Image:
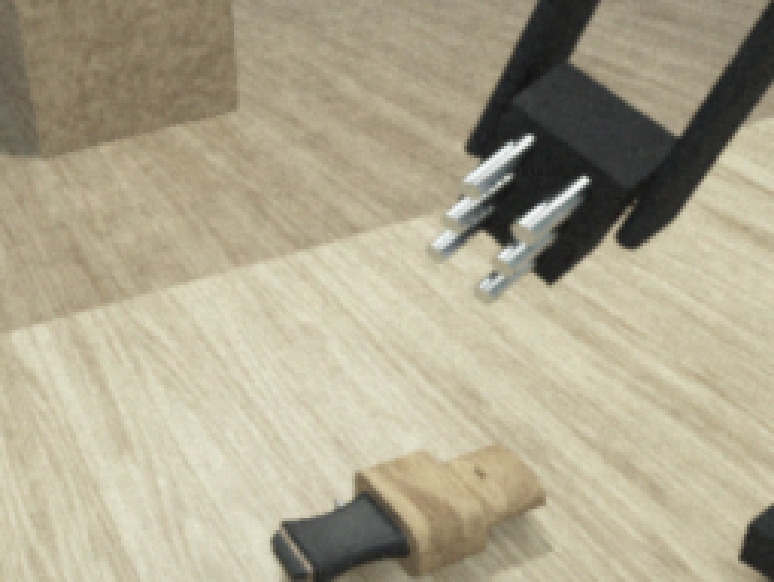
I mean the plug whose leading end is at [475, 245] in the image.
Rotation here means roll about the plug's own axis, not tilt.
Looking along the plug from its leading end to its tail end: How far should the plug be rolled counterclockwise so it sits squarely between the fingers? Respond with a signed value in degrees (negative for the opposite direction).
8

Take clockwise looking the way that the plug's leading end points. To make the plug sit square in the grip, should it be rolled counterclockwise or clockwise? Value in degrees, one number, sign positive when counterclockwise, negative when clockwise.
-8
